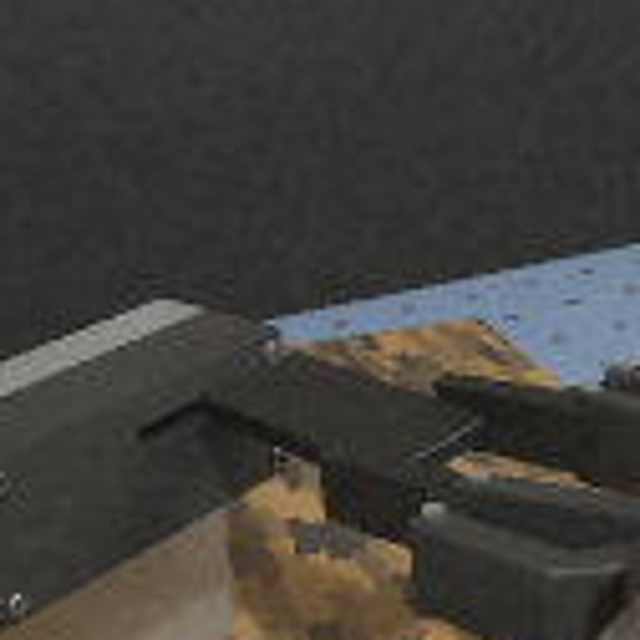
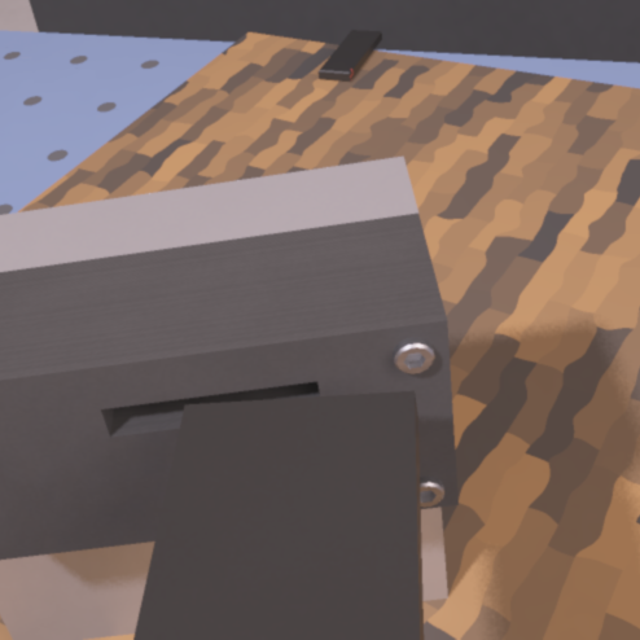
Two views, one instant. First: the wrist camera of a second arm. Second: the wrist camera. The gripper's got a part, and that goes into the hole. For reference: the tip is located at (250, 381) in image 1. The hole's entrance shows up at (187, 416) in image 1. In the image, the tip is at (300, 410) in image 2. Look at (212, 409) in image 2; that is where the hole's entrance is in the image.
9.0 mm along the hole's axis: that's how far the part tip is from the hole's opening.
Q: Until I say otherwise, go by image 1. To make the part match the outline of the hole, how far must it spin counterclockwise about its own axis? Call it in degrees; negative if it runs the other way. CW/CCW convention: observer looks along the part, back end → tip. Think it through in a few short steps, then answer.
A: Across its tip, its midline runs from (249, 371) to (251, 391)
Matched to the hole, that would run from (249, 371) to (250, 391)
So it's rolled about 2° counterclockwise
Answer: -2
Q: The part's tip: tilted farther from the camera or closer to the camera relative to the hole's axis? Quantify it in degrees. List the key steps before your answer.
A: If it were straight, the part would be seen about 51° from end-on
It's seen about 44° from end-on
Its back end leans 51 - 44 = 7° closer to the camera, so its tip points farther from the camera
Answer: Farther, 7 degrees
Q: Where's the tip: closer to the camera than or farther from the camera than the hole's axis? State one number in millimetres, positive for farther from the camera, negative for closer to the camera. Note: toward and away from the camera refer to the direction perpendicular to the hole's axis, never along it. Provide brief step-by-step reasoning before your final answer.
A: Image 1: tip at (250, 381), hole at (187, 416)
Image 2: tip at (300, 410), hole at (212, 409)
Let g be the gap along the axis, d the offset away from image 1's camera, and s the offset downward in image 1
s ≈ -13.0 mm
In image 1 it looks 12.5 mm out along the axis: 0.74 g + 0.67 d + 0.02 s = 12.5
In image 2 it looks 13.0 mm across the axis (right is positive): 0.94 d - 0.35 s = 13.0
Solving: g = 9.1 mm, d = 9.0 mm
Answer: 9.0
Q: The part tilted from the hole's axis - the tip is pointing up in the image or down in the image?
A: Up
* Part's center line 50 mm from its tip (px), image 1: (393, 437)
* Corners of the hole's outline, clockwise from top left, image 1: (137, 429), (232, 382), (234, 404), (139, 452)
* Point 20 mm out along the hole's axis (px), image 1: (246, 435)
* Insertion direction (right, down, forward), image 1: [-0.73, -0.19, 0.65]
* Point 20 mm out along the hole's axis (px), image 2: (210, 510)
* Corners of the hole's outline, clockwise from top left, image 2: (100, 409), (317, 381), (322, 410), (110, 437)
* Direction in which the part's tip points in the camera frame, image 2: [0.11, -0.61, 0.78]
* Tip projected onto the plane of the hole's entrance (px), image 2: (296, 368)
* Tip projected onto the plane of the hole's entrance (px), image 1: (224, 374)
